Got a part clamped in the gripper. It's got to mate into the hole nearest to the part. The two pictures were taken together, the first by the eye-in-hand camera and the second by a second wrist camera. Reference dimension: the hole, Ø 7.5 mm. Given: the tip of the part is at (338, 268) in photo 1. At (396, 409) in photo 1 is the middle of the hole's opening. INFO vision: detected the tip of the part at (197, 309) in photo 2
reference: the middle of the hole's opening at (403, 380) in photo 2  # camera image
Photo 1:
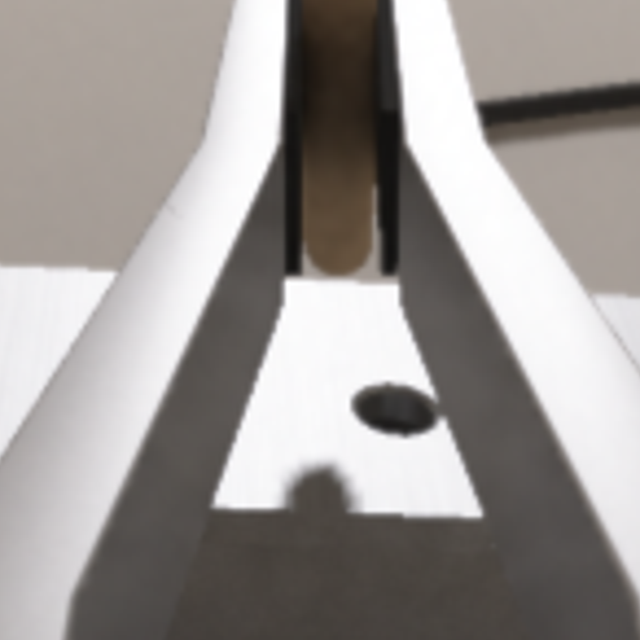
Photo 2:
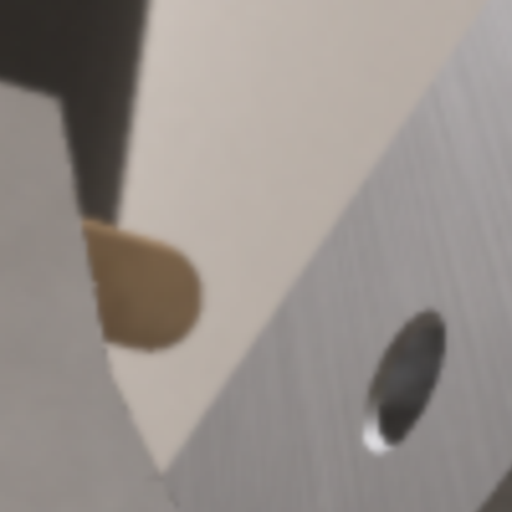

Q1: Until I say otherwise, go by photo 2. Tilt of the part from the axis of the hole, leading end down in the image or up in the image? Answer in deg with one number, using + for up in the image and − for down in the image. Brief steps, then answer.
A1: Leading end at (197, 309)
10 mm back along its center line: (44, 266)
If it were straight, that would be at (50, 240)
The difference has a component of 25.8 px down in the image
At about 16.73 px/mm, that's 25.8 / 16.73 = 1.5 mm
Its rear end leans asin(1.5 / 10) = 9° that way, so its leading end points up in the image
Final answer: 9
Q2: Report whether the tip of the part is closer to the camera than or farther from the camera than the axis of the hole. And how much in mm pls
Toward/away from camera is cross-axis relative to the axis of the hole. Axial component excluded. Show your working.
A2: Photo 2: leading end at (197, 309), hole at (403, 380)
Photo 1: leading end at (338, 268), hole at (396, 409)
Let g be the gap along the axis, d the offset away from photo 2's camera, and s the offset downward in photo 2
s ≈ 1.4 mm
In photo 2 it looks 12.6 mm out along the axis: 0.92 g + 0.38 d = 12.6
In photo 1 it looks -7.1 mm across the axis (right is positive): -0.64 d - 0.77 s = -7.1
Solving: g = 9.8 mm, d = 9.4 mm
Final answer: 9.4 mm farther
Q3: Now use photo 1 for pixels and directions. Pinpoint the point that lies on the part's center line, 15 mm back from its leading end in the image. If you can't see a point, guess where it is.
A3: (338, 135)
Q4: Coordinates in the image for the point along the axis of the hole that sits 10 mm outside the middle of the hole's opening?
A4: (407, 312)
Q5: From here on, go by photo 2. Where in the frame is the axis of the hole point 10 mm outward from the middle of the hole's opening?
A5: (249, 307)
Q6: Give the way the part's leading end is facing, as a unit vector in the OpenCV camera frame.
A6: [0.94, 0.29, 0.17]
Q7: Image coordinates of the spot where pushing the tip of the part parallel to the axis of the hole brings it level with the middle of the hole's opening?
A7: (338, 376)
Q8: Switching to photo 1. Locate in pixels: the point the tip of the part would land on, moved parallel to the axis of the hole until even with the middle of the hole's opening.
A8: (328, 360)
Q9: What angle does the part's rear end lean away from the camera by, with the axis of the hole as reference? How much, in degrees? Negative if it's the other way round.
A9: -8
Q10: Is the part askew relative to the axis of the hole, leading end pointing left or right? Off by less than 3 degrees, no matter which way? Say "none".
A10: right
